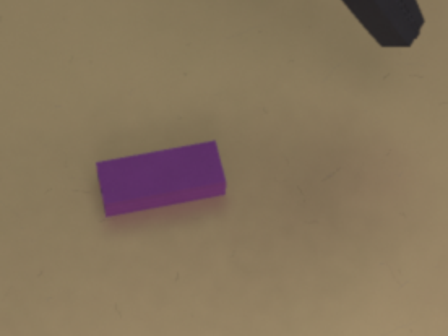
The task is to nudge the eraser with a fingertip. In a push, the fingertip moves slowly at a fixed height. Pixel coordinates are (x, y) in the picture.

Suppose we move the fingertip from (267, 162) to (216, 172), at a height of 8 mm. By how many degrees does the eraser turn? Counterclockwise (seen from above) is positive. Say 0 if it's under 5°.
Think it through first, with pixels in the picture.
In the picture, it goes mostly left.
The center of mass is at (161, 178).
The push's line passes through the center of mass.
Pushing left, through the center of mass, slides it with almost no turn.
Answer: 0
